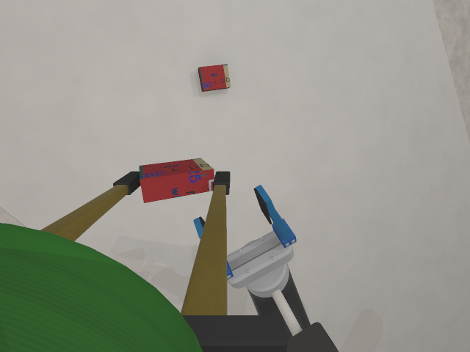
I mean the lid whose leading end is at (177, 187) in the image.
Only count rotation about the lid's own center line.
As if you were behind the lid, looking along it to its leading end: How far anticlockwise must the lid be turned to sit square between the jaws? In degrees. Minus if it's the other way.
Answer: -22
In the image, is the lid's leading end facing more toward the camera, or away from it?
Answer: Away
